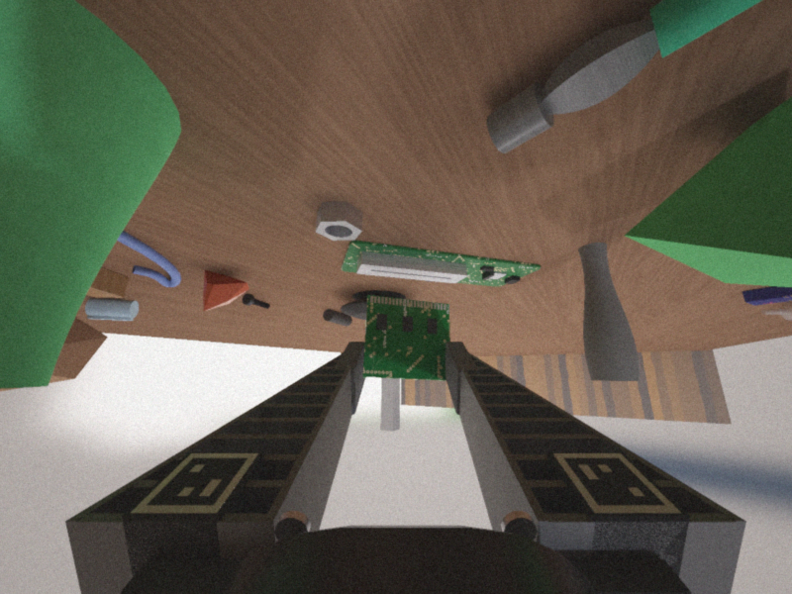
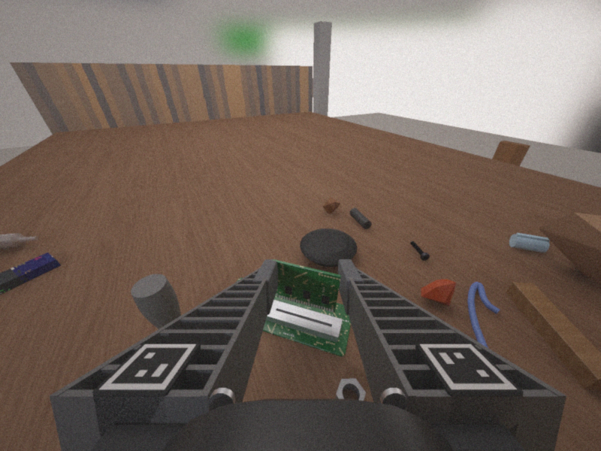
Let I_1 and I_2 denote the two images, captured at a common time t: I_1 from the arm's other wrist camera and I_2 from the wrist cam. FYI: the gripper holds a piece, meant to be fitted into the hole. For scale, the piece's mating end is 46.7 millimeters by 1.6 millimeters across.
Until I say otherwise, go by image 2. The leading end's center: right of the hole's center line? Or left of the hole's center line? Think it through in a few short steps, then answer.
Leading end at [305, 304], hole at [303, 317]
Gap along the axis ≈ 14.1 mm
Pushed straight in, it lands at [305, 315]
Its miss has a component of 2.3 px right
Scale that way ≈ 1.24 px/mm
Offset = 2.3 / 1.24 = 1.9 mm
=> Right
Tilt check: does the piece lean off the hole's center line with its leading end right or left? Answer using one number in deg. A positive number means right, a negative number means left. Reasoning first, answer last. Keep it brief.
Leading end at [305, 304]
30 mm back along its center line: [305, 279]
If it were straight, that would be at [304, 276]
The difference has a component of 0.8 px right
At about 1.43 px/mm, that's 0.8 / 1.43 = 0.6 mm
Its back end leans asin(0.6 / 30) = 1° that way, so its leading end points left
=> -1
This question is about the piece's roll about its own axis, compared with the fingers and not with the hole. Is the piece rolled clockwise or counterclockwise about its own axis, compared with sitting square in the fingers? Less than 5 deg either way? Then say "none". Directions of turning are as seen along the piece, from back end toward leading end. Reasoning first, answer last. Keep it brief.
Across its leading end, its midline runs from [277, 296] to [334, 311]
Square in the fingers, that would run from [275, 303] to [334, 304]
So it's rolled about 16° clockwise
=> Clockwise
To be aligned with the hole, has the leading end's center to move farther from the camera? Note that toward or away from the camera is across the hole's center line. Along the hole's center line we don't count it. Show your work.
Image 2: leading end at [305, 304], hole at [303, 317]
Image 1: leading end at [409, 299], hole at [412, 274]
Let g be the gap along the axis, d the offset away from image 2's camera, and s the offset to the right in image 2
s ≈ 1.9 mm
In image 2 it looks 9.3 mm out along the axis: 0.56 g + 0.83 d - 0.01 s = 9.3
In image 1 it looks 13.9 mm out along the axis: 0.95 g + 0.32 d = 13.9
Solving: g = 14.0 mm, d = 1.8 mm
=> No
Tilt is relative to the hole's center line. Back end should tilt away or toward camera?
away
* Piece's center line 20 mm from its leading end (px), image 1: [409, 335]
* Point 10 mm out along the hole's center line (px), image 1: [413, 291]
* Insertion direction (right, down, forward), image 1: [0.00, -0.97, 0.25]
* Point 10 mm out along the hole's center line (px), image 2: [302, 309]
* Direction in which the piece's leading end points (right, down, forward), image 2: [-0.02, 0.78, 0.62]
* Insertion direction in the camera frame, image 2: [0.00, 0.83, 0.56]
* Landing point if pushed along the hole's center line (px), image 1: [409, 275]
